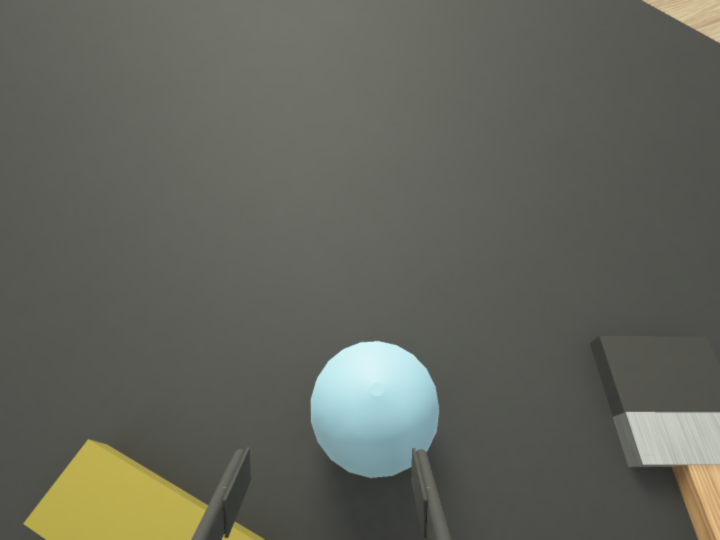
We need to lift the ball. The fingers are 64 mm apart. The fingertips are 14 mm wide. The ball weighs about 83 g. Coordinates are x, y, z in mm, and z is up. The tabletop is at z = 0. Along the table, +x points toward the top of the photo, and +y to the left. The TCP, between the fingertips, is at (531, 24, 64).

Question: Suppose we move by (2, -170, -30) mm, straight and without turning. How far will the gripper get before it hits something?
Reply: All the way

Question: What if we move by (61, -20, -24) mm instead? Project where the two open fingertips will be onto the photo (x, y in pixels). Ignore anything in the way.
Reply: (314, 340) and (435, 341)

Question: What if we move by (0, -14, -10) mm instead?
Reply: (289, 466) and (441, 466)

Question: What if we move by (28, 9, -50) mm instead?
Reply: (262, 416) and (381, 416)

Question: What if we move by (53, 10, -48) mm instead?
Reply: (264, 369) and (377, 369)

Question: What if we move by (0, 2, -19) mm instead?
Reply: (256, 468) and (402, 468)

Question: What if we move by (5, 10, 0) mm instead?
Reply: (227, 451) and (386, 451)

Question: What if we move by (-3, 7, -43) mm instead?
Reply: (254, 479) and (386, 479)

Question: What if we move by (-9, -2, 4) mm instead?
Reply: (249, 488) and (418, 488)
